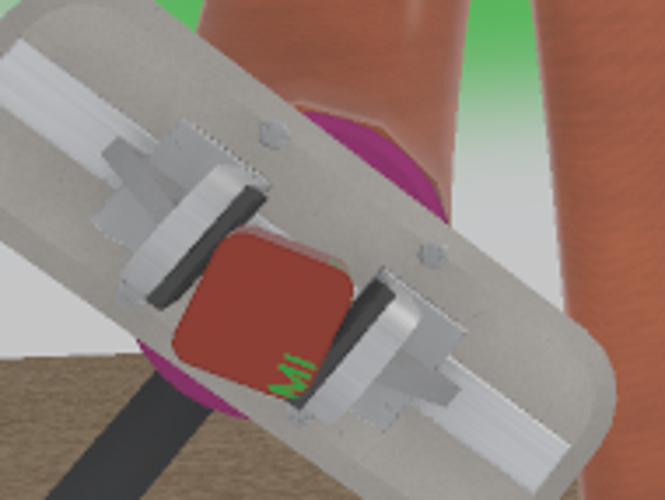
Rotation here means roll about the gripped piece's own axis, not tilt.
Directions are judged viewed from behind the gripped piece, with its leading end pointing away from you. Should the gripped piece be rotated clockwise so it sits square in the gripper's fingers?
No
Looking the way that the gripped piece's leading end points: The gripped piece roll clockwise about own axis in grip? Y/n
Yes
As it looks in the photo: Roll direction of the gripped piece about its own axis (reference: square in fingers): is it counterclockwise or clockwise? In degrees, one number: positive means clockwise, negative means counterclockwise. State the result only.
-14.8
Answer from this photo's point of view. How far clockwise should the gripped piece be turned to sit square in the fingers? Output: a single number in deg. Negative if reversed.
+14.8
